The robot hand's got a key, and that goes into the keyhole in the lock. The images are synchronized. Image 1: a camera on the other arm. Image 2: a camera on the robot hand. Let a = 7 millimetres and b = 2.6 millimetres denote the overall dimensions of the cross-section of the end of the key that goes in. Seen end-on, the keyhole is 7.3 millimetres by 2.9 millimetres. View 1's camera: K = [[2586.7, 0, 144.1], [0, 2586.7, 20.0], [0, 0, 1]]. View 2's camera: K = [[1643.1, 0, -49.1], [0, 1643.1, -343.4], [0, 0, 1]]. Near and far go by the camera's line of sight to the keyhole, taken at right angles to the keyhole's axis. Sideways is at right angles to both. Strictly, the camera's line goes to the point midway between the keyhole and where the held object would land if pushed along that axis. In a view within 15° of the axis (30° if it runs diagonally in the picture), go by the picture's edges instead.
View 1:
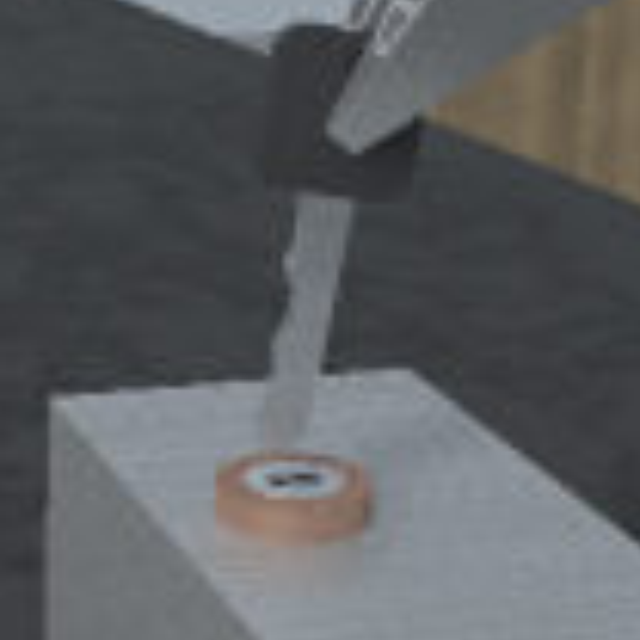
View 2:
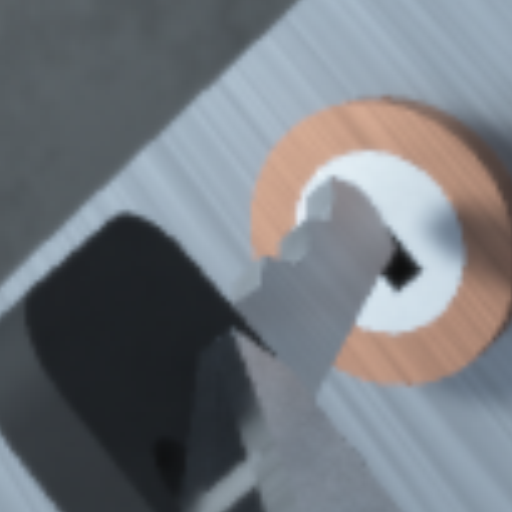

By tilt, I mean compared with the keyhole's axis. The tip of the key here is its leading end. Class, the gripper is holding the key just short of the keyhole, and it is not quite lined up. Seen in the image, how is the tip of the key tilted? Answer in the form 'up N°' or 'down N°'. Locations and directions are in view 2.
up 10°

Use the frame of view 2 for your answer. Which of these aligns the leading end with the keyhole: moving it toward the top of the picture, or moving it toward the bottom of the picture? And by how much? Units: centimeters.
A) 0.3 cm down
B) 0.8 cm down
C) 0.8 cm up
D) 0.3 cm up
A

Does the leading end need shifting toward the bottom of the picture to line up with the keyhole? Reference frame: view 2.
yes

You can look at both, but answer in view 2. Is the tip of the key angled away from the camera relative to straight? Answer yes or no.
yes
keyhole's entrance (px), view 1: (294, 479)
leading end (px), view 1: (273, 448)
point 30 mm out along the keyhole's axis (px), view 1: (303, 254)
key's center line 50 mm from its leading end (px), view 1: (351, 68)
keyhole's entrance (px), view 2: (377, 241)
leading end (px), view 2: (354, 207)
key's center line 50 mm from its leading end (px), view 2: (163, 494)
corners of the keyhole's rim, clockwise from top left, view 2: (331, 212), (358, 188), (424, 270), (396, 294)
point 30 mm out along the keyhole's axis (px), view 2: (216, 316)
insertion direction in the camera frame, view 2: [0.54, 0.14, 0.83]
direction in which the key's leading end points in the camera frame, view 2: [0.40, 0.04, 0.92]
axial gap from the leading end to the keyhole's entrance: 0.4 cm
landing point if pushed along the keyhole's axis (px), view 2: (371, 201)
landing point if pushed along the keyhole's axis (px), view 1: (272, 476)

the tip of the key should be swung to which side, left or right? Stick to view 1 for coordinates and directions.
right

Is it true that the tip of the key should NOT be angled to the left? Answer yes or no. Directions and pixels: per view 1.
yes
